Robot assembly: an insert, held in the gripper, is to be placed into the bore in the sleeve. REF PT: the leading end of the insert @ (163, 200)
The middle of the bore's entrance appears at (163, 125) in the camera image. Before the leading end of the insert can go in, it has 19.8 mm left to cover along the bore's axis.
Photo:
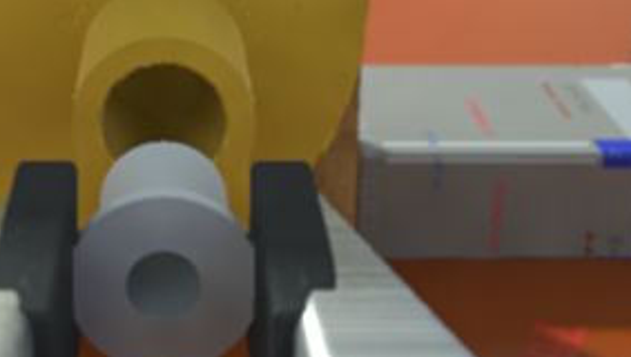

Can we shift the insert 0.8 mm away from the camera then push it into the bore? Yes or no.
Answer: No. That move goes the wrong way. Shift the insert 0.8 mm toward the camera. Then push it straight in.

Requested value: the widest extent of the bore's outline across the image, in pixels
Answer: 126 px

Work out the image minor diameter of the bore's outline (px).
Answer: 117 px

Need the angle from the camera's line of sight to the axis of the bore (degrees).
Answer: 21°

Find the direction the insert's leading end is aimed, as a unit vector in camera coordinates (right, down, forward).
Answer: [0.00, -0.29, 0.96]

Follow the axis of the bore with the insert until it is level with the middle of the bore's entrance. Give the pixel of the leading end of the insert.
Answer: (163, 131)
